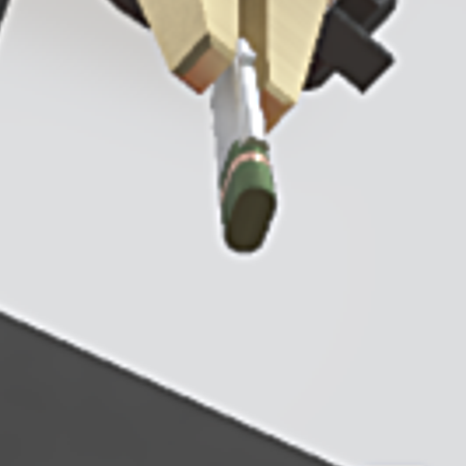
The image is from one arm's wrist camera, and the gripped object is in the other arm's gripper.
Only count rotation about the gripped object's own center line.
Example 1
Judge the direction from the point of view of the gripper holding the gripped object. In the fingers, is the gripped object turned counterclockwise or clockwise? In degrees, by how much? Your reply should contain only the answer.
Clockwise, 24°

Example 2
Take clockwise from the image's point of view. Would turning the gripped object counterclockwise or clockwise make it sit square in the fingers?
Clockwise

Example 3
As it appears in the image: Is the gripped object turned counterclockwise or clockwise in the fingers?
Counterclockwise
